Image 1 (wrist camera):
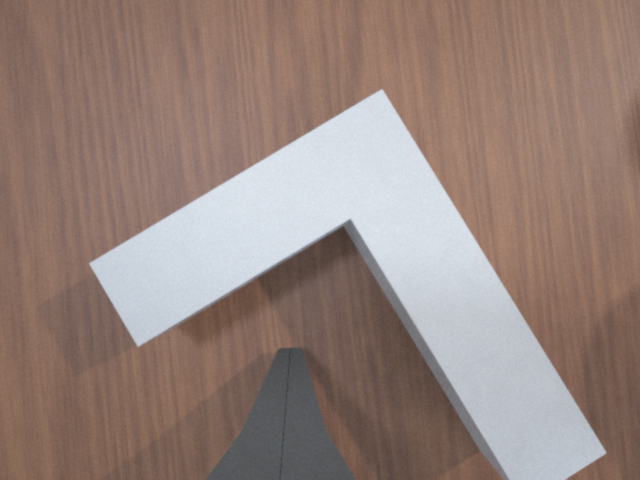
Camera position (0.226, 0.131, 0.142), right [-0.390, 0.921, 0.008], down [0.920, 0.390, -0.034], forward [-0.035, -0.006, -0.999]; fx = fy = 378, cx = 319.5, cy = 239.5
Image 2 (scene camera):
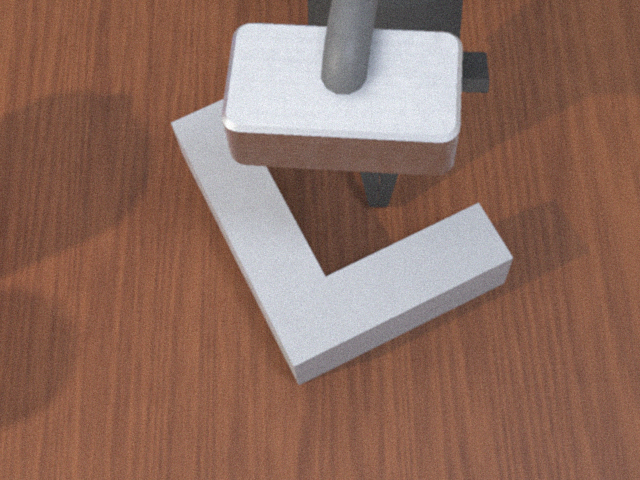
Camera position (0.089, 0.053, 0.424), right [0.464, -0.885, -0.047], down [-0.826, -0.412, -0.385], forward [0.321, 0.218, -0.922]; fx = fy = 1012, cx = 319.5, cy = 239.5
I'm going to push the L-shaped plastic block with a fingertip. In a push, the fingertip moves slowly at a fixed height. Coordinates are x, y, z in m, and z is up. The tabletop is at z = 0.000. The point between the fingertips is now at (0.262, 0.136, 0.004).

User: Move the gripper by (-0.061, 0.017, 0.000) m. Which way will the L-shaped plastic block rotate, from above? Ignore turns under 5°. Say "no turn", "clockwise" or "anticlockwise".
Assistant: no turn

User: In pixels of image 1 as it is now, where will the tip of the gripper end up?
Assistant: (398, 214)

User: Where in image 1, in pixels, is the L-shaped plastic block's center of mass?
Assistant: (361, 271)
